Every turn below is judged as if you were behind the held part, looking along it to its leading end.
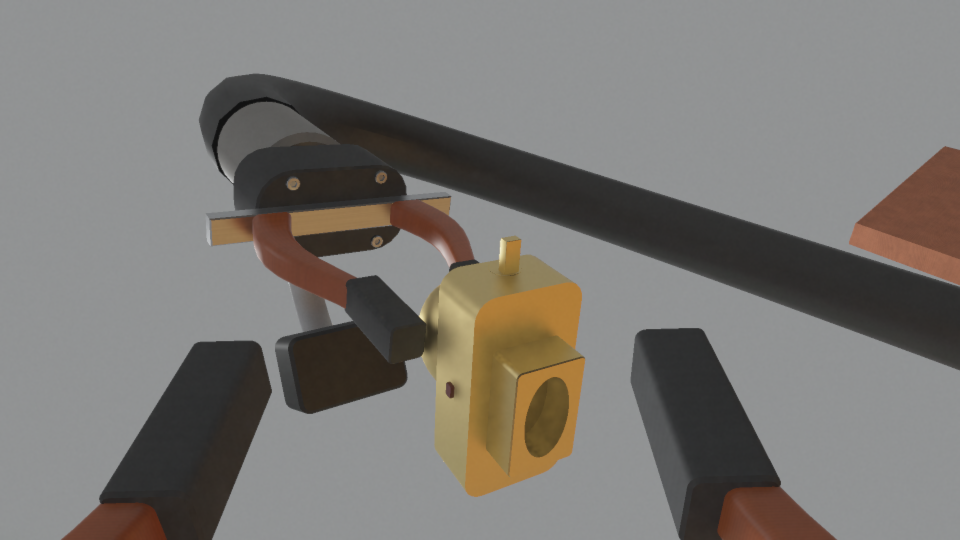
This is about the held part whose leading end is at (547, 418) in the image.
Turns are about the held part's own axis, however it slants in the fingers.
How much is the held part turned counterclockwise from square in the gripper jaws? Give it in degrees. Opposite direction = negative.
-3.2
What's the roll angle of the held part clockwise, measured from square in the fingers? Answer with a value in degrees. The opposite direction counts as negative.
3.2
